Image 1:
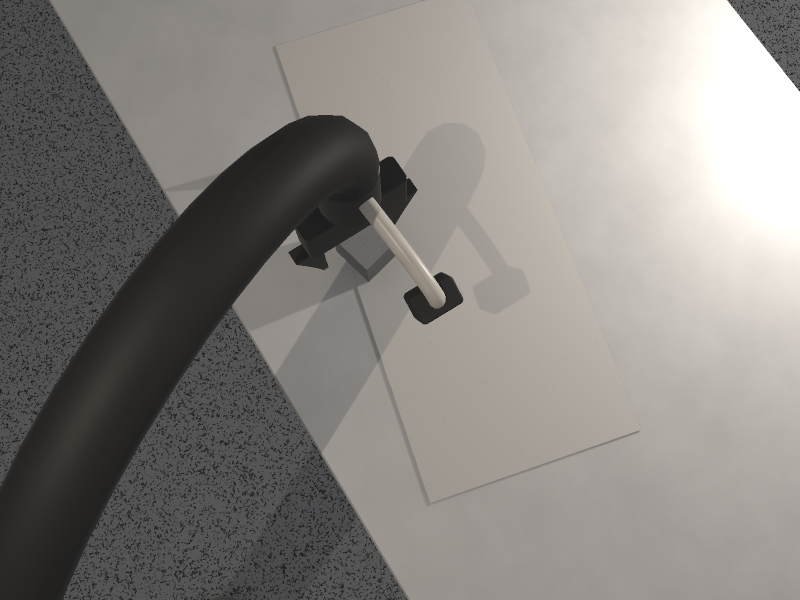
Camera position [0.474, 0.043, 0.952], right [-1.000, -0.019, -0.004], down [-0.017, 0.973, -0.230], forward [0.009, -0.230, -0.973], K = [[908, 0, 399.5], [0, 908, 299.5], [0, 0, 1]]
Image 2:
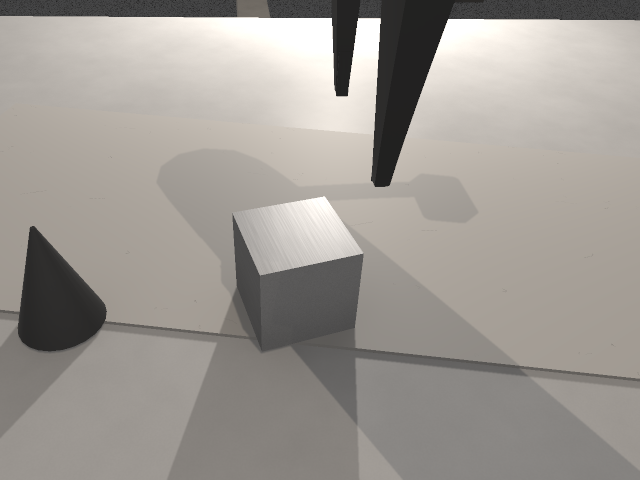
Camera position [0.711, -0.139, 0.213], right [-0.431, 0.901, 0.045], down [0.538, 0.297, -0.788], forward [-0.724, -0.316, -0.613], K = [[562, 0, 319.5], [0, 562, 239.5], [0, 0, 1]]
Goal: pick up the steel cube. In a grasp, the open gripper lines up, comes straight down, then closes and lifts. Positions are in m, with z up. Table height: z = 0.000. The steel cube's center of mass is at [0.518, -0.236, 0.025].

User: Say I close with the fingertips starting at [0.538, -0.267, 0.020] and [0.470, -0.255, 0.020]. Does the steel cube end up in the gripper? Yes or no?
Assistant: No
